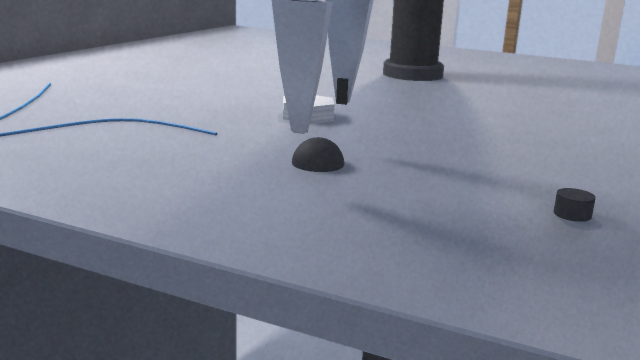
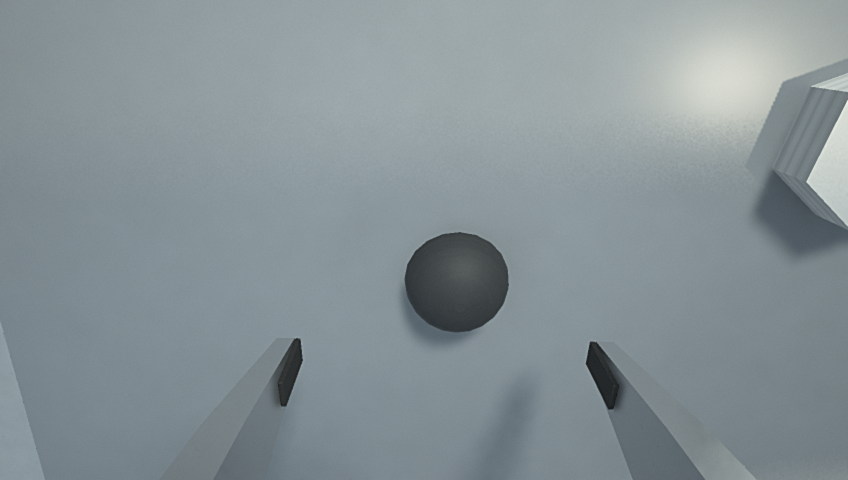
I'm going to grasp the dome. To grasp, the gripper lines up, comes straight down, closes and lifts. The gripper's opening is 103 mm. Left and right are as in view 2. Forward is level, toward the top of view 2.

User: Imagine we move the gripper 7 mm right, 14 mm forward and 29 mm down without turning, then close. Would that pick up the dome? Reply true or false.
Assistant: false

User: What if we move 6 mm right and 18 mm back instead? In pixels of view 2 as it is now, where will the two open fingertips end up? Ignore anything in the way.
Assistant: (323, 388) and (596, 391)

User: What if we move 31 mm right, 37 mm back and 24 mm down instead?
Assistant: (394, 383) and (629, 386)

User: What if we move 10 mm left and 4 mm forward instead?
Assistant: (273, 340) and (561, 343)

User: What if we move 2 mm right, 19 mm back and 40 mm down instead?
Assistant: (330, 328) and (557, 330)

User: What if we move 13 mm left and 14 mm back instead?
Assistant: (272, 381) and (548, 383)

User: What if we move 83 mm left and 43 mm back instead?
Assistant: (104, 439) and (365, 441)

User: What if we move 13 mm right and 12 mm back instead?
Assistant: (341, 374) and (618, 377)
